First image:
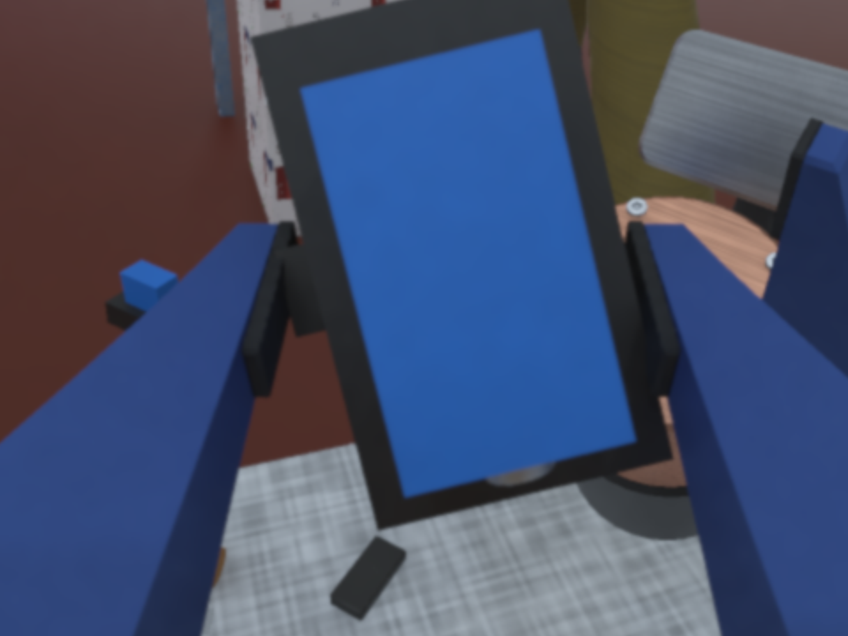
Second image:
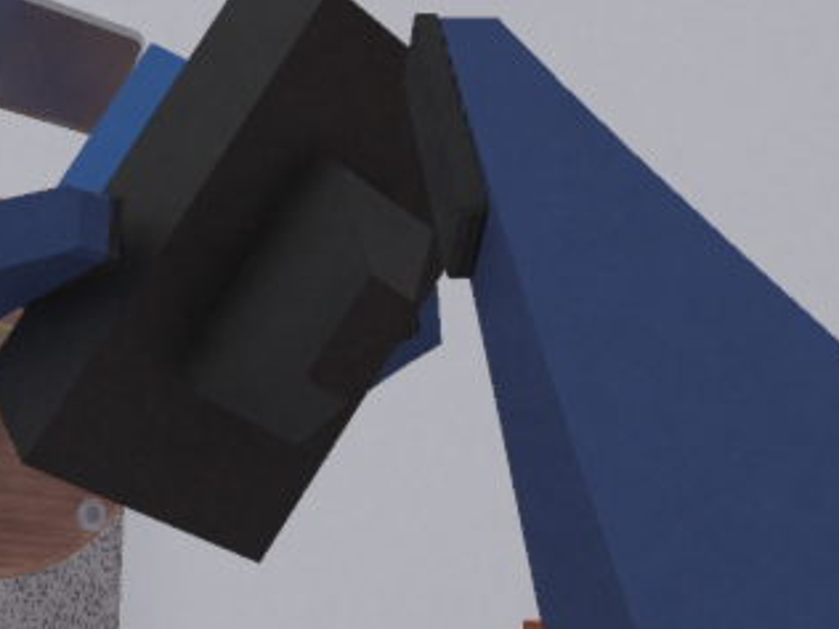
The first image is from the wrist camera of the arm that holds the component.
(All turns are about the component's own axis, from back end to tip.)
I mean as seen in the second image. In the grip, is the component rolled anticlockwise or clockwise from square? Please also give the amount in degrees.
clockwise, 14 degrees
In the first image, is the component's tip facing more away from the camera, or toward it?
away
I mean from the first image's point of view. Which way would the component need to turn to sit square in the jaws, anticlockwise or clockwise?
clockwise
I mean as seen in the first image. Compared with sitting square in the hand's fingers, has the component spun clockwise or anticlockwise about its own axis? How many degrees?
anticlockwise, 14 degrees
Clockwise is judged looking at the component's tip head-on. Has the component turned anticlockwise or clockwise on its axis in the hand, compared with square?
clockwise
